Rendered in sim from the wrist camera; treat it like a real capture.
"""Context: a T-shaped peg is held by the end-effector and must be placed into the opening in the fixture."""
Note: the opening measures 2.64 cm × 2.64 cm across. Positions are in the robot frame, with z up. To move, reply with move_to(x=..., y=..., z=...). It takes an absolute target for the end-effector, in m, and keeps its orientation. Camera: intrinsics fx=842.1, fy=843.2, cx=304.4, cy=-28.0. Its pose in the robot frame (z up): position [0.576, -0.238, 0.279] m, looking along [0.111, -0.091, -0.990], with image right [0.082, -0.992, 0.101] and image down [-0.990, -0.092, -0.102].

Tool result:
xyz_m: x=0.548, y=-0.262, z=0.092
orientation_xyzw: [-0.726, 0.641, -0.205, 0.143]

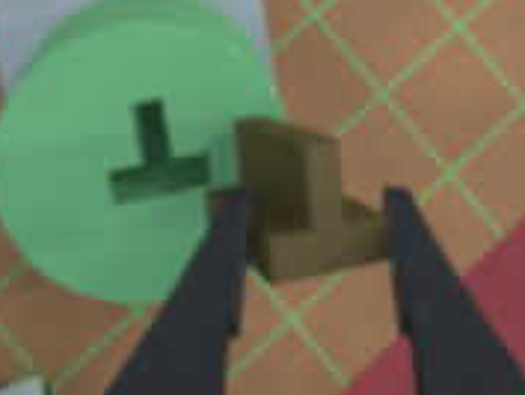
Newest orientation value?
[-0.726, 0.641, -0.205, 0.143]
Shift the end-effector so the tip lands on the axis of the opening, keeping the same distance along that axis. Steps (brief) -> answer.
Now at x=0.548, y=-0.262, z=0.092
Move by x=0.000, y=0.025, z=0.002
x: 0.548 + 0.000 = 0.548
y: -0.262 + 0.025 = -0.237
z: 0.092 + 0.002 = 0.094
Answer: move_to(x=0.548, y=-0.237, z=0.094)
